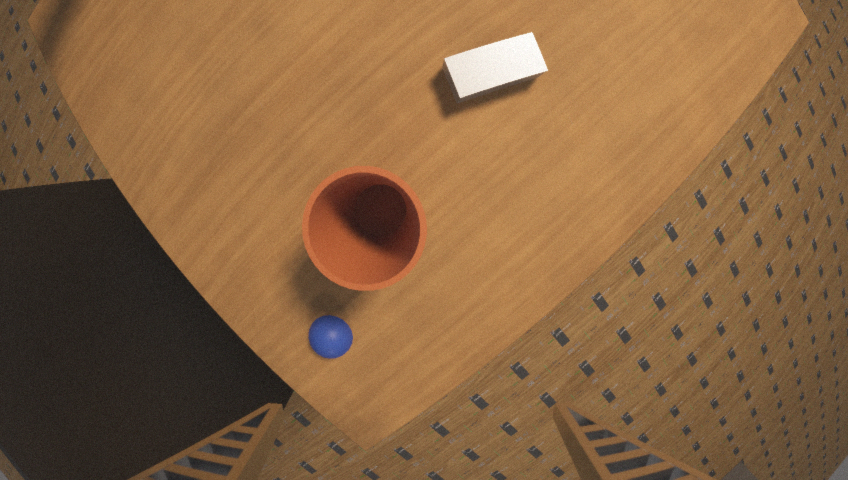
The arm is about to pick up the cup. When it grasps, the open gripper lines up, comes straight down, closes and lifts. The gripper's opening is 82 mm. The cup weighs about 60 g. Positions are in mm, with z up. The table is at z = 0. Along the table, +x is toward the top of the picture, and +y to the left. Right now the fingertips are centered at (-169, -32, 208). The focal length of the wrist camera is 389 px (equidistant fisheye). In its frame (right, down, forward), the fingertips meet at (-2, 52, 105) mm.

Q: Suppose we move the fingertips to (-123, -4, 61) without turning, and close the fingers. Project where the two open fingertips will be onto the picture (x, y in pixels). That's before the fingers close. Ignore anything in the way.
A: (308, 208) and (437, 207)

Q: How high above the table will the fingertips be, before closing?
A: 61 mm

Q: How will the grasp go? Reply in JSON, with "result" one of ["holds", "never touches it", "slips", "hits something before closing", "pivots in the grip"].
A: {"result": "holds"}
